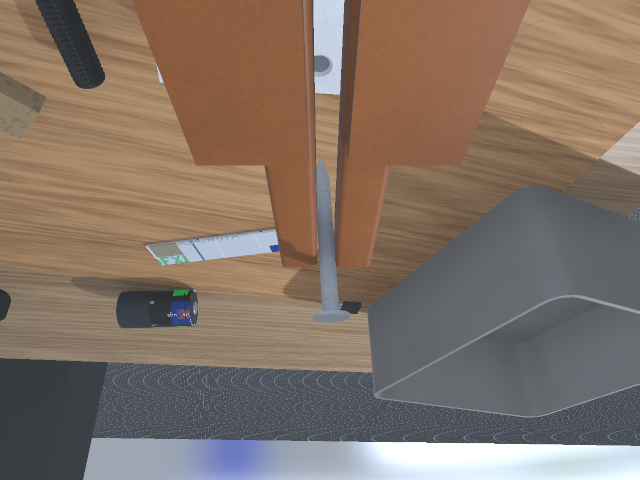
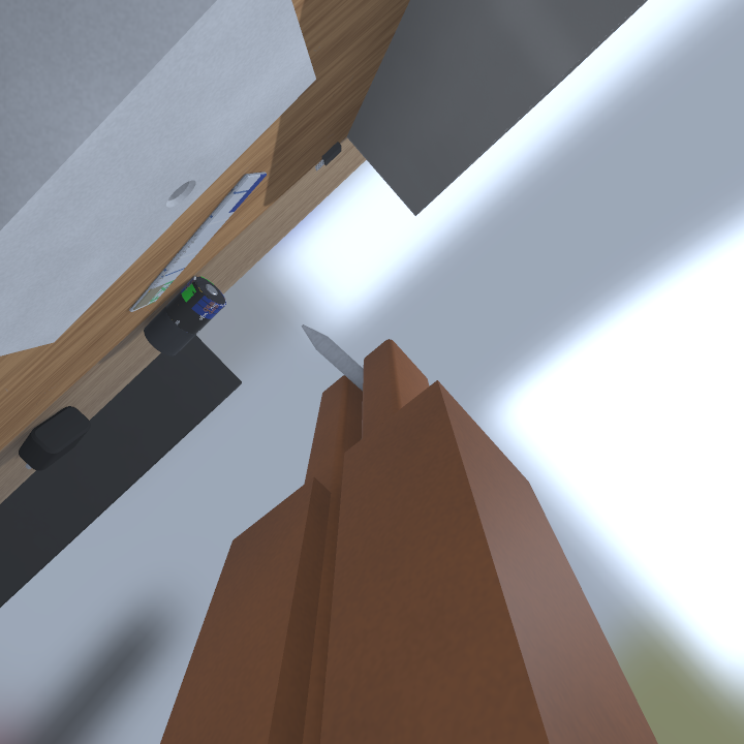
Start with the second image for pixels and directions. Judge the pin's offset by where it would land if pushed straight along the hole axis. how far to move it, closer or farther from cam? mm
closer, 1.3 mm
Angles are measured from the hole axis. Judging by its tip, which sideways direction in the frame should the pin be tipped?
Right
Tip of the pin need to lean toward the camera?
No
